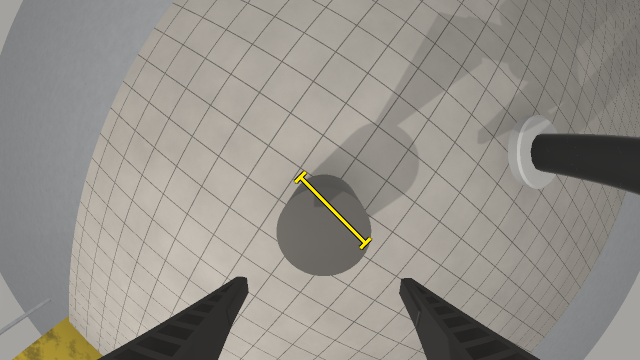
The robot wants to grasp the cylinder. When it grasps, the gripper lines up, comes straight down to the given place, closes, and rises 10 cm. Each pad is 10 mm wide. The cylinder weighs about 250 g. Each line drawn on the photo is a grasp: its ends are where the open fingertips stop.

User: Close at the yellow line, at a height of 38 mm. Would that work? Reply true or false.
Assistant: true

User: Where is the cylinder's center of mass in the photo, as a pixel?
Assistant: (324, 219)
